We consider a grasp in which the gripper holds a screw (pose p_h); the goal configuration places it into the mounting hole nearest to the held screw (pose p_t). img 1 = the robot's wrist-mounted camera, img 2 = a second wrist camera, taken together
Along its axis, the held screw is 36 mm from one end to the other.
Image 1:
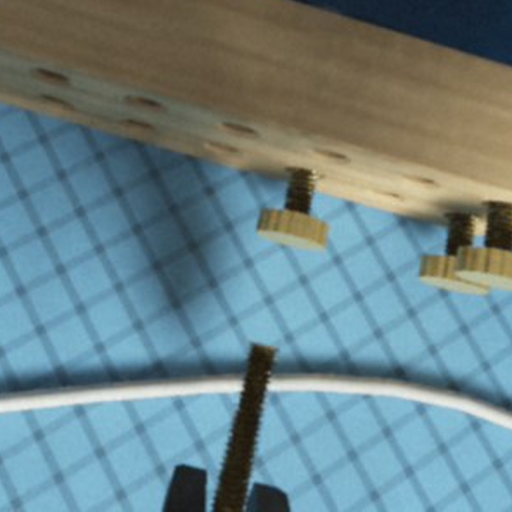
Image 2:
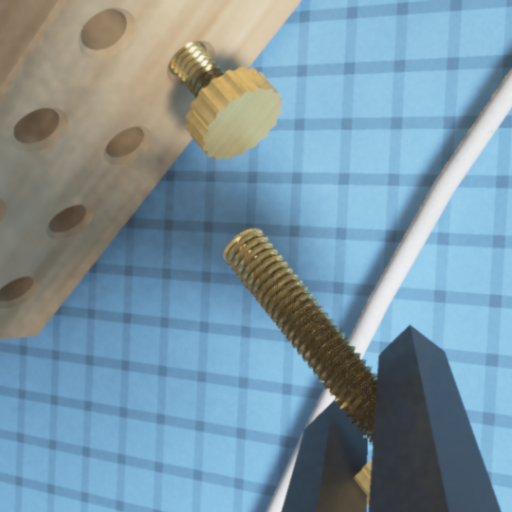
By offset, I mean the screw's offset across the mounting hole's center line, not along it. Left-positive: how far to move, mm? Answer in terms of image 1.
-4.0 mm
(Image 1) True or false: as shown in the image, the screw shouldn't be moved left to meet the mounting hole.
True
